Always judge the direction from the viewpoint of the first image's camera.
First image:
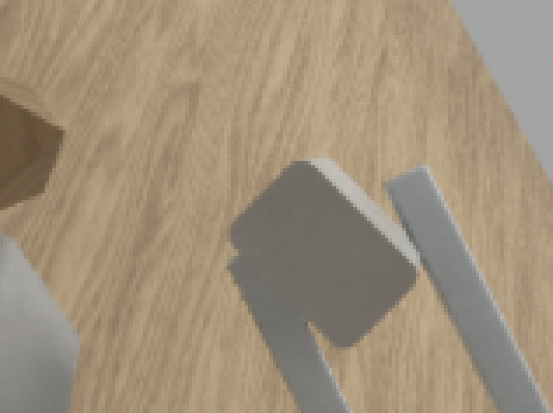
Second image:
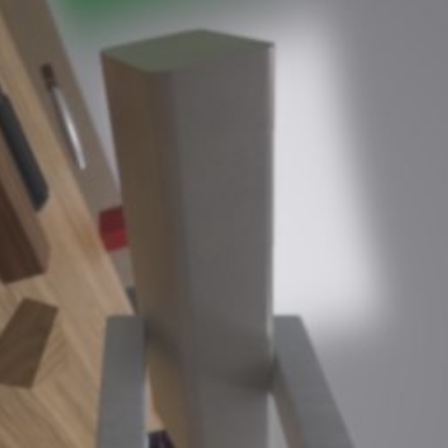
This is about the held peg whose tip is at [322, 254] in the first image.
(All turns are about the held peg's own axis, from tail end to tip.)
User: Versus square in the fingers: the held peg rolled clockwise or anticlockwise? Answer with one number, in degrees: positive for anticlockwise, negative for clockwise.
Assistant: 18.9
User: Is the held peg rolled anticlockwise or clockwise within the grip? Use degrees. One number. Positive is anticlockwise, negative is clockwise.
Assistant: 18.9
